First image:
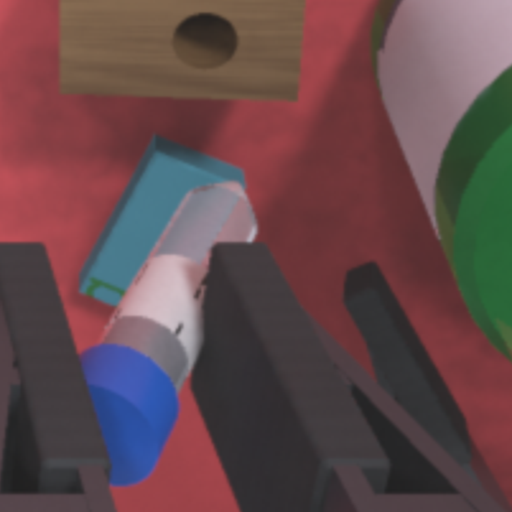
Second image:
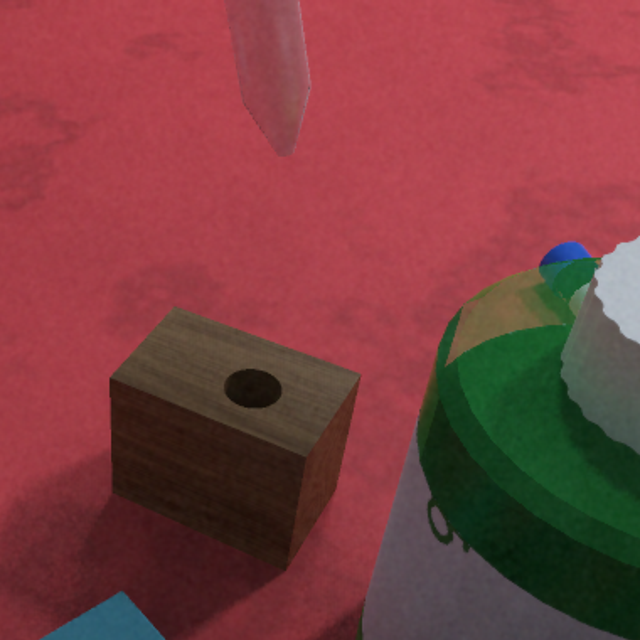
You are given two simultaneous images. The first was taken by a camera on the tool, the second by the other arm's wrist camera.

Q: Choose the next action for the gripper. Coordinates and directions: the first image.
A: Swing the held vial's tail end 17.0° to the right and 6.0° away from the viewer, pivoting on its tip. Move the held vial 0.8 mm to the left. Then push it straight in.
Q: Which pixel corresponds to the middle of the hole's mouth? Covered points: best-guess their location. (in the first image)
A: x=204, y=41
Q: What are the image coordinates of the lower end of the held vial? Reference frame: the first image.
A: x=233, y=189
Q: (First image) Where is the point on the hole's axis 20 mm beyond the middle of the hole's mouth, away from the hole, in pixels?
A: x=213, y=100
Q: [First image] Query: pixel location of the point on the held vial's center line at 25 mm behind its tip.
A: x=179, y=289
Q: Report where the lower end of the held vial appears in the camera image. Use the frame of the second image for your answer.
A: x=285, y=153
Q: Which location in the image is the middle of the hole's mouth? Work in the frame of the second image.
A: x=252, y=388
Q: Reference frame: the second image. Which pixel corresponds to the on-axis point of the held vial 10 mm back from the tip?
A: x=274, y=79
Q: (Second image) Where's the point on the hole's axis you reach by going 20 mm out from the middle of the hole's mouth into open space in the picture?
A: x=263, y=292
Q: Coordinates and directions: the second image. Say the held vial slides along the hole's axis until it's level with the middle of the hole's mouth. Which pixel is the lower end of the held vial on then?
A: x=257, y=390
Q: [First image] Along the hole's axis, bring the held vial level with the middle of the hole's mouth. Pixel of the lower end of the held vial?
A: x=210, y=41
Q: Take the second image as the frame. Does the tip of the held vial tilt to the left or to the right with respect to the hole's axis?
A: Right
